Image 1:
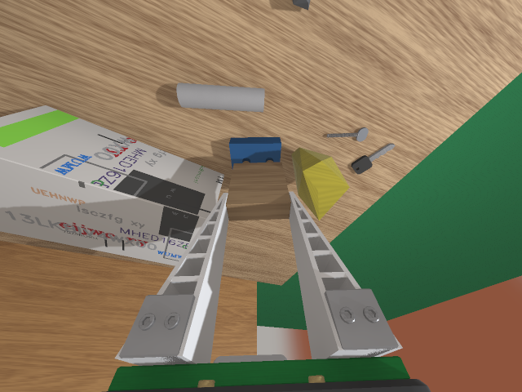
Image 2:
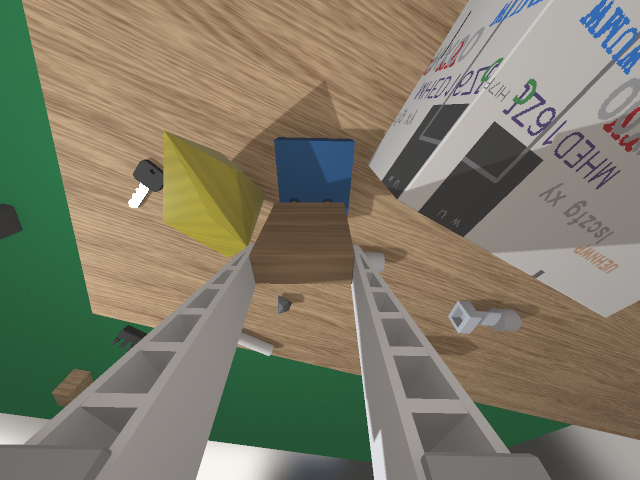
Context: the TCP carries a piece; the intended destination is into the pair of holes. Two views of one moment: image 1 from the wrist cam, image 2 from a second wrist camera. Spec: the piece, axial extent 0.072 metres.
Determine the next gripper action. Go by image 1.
It's lined up and straight, so push it straight in.
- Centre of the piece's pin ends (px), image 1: (258, 163)
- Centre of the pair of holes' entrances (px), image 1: (257, 161)
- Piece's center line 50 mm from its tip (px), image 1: (258, 193)
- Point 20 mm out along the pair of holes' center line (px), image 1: (258, 171)
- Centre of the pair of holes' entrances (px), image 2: (311, 203)
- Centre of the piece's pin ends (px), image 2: (310, 206)
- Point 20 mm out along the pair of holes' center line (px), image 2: (309, 214)
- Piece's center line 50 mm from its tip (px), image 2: (306, 244)
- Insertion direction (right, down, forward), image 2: [0.00, -0.54, 0.84]
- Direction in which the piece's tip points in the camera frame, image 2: [0.01, -0.55, 0.84]
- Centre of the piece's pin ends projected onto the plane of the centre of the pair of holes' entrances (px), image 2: (311, 203)
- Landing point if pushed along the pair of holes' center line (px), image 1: (258, 161)
